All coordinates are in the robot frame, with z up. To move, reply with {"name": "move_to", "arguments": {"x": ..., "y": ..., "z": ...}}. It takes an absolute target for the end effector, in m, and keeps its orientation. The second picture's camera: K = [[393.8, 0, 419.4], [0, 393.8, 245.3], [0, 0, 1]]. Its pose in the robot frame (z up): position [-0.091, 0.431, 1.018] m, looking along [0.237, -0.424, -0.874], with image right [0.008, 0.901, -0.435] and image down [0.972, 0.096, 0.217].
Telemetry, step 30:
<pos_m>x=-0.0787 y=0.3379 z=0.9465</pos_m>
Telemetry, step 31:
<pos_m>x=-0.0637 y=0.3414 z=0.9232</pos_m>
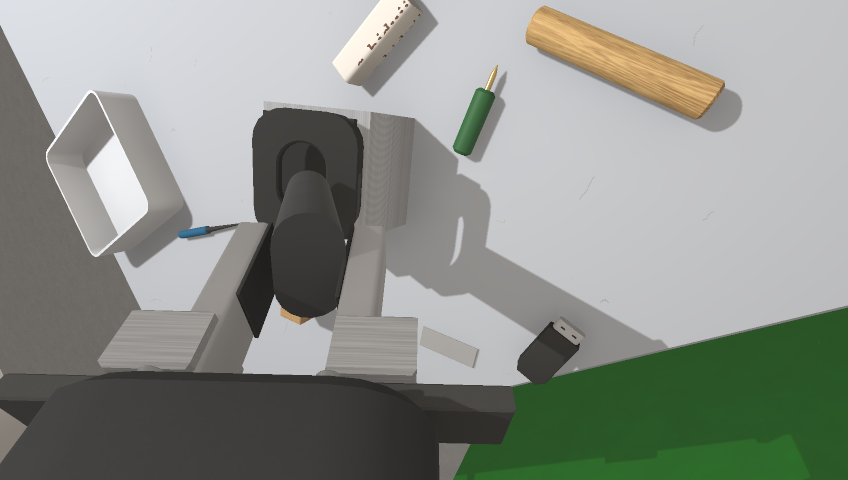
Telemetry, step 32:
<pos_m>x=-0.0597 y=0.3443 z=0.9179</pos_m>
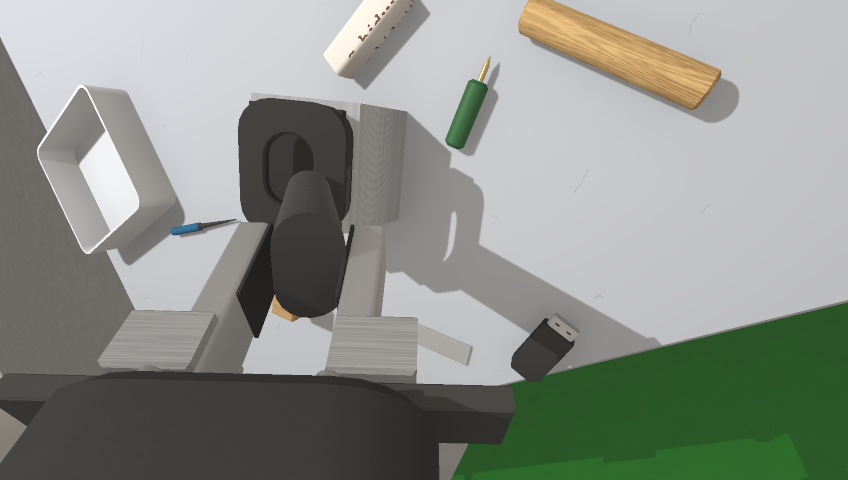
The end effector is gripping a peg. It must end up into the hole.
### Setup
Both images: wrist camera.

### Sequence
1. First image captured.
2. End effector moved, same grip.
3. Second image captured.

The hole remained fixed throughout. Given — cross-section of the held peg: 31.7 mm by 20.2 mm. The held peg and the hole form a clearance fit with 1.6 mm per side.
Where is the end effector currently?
x=-0.0597 y=0.3443 z=0.9179
